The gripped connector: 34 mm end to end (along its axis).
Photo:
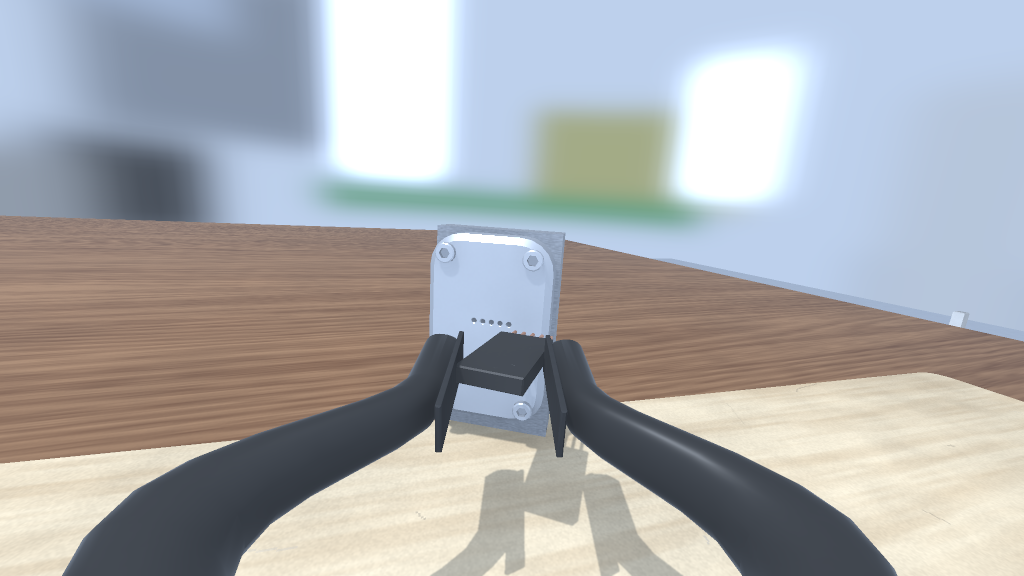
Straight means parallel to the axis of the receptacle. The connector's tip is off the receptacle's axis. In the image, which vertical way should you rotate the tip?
Up
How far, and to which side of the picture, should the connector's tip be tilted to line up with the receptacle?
6° to the left
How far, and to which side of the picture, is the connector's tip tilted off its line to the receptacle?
6° to the right
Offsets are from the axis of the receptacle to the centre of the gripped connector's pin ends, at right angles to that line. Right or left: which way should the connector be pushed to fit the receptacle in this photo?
It should be pushed to the left.
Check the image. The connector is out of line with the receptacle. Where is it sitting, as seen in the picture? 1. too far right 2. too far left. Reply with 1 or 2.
1
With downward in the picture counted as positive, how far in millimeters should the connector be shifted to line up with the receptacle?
-2.3 mm
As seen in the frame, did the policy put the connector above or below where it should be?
Below
